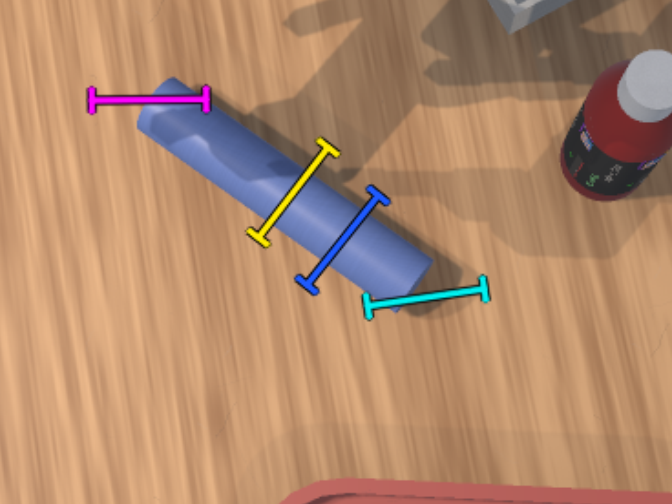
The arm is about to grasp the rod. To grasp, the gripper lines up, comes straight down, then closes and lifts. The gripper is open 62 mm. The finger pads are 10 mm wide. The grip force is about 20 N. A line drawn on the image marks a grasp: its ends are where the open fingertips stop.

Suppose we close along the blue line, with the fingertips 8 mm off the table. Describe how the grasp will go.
It's held firmly, and lifts cleanly.
